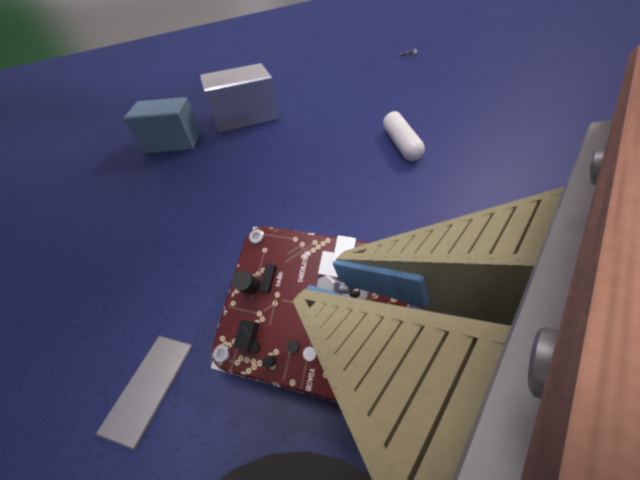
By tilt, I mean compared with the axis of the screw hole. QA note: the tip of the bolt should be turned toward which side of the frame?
Left
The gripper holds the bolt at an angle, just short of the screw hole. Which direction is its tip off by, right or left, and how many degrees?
Right, 19 degrees
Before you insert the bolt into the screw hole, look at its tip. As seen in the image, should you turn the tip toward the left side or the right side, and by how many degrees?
The left side, 19 degrees
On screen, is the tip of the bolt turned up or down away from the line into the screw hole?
up
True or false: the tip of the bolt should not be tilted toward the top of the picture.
True
